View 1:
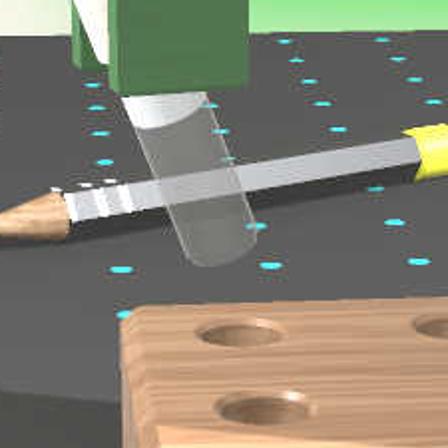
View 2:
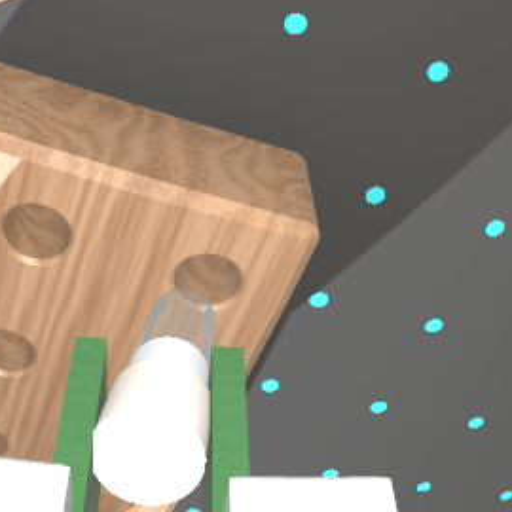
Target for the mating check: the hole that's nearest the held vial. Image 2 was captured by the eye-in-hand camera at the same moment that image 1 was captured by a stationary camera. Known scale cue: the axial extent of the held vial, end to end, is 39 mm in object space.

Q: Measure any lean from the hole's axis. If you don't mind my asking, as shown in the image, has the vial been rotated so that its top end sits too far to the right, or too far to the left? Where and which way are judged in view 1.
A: Its top end sits 19° too far to the left.

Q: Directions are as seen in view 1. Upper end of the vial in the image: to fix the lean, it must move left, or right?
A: right

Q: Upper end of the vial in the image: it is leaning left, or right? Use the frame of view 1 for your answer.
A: left

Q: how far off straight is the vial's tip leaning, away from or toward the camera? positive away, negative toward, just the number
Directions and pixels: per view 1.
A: +13°

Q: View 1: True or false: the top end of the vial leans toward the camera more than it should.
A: True

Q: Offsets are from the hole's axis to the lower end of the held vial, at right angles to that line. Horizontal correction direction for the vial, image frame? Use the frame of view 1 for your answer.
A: right

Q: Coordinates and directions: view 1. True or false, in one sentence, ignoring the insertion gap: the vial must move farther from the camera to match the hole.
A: True, it must move farther from the camera.

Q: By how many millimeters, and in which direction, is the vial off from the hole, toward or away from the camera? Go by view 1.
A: 4.4 mm toward the camera

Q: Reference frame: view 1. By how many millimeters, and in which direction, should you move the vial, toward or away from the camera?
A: 4.4 mm away from the camera
